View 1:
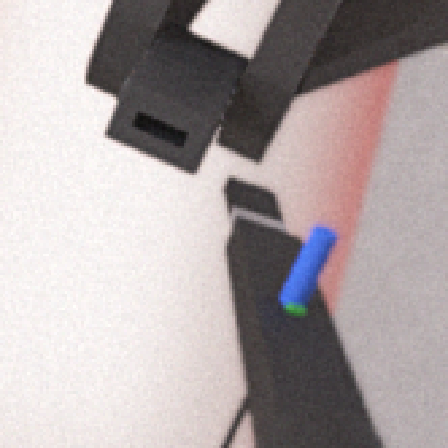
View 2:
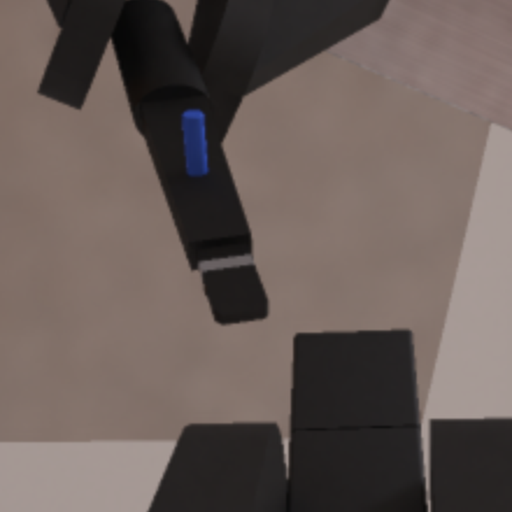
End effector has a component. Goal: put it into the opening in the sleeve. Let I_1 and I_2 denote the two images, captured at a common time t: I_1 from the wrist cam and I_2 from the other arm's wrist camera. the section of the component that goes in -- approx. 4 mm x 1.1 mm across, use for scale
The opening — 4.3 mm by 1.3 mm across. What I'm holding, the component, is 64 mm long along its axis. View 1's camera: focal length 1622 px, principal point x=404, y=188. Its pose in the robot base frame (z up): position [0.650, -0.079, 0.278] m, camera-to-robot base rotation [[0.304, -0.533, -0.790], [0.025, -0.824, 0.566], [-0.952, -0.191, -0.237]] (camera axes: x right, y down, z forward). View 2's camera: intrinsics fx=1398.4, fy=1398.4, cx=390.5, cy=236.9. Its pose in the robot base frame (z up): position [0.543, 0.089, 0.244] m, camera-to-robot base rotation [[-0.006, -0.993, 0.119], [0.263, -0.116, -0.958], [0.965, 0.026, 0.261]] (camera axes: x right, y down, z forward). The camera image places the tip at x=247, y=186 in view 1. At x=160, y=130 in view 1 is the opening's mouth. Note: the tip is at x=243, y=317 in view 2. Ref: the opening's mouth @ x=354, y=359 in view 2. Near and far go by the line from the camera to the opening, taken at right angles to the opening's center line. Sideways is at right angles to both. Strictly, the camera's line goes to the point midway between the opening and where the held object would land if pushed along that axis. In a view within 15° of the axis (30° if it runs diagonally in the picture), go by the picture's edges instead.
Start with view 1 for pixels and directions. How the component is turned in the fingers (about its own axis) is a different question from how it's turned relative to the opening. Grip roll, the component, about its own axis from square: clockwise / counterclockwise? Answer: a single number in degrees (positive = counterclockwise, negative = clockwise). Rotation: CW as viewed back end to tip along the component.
-27
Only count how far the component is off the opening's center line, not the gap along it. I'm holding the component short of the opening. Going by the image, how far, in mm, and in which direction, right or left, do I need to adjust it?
8 mm, left
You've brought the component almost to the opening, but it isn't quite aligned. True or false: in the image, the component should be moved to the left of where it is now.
True
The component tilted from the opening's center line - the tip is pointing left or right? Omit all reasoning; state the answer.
Left
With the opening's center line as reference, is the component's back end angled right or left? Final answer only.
Right
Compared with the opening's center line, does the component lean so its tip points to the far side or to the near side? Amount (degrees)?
Near side, 1°
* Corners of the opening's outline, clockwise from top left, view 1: x=138, y=111, x=188, y=133, x=182, y=148, x=131, y=126
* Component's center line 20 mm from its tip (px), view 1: x=280, y=308
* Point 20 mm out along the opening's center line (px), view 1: x=113, y=208
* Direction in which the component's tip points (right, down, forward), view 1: [-0.19, -0.39, 0.90]
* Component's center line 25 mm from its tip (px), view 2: x=193, y=170
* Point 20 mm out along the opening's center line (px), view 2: x=351, y=218
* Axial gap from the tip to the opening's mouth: 5 mm
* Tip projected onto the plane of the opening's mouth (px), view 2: x=239, y=358
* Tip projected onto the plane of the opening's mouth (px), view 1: x=254, y=167
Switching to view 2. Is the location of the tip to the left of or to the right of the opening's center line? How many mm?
Left, 8 mm
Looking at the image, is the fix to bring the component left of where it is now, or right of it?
The fix is to bring it right.
